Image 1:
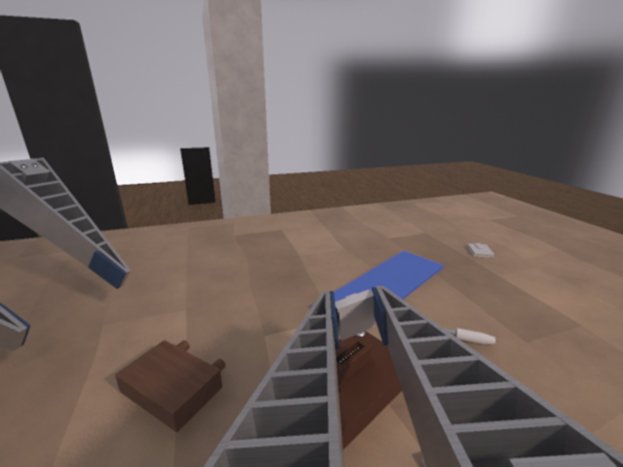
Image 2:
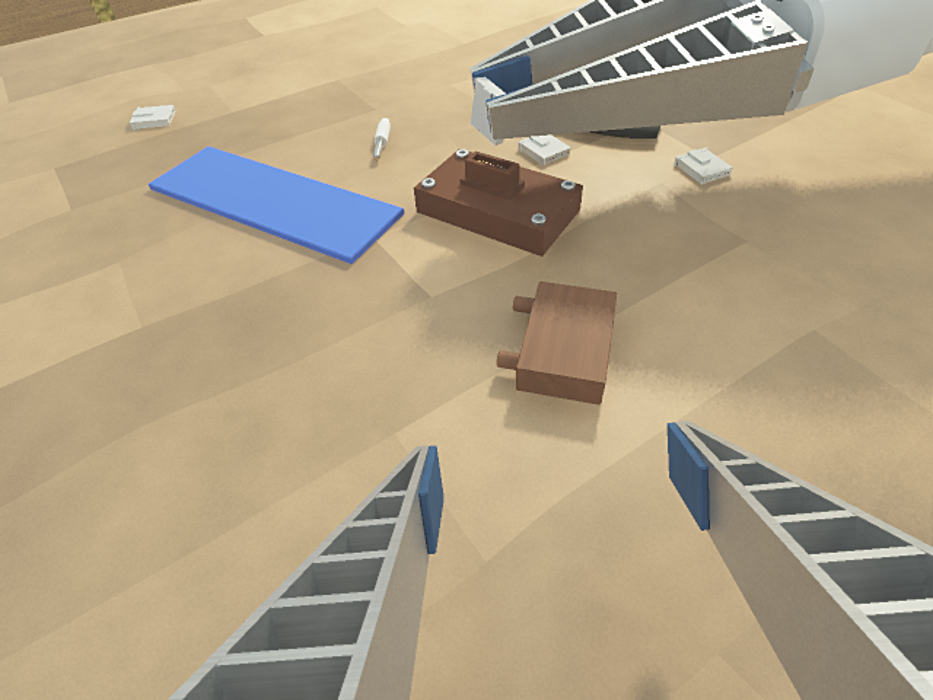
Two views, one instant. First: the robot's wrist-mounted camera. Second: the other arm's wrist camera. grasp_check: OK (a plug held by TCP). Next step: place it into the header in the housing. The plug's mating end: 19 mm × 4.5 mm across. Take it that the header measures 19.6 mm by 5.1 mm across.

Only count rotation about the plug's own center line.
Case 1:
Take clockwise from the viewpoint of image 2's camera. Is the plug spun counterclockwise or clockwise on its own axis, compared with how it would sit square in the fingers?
counterclockwise
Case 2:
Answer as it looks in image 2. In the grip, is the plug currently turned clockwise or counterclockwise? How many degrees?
21 degrees counterclockwise
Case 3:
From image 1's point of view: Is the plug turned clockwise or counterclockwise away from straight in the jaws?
counterclockwise
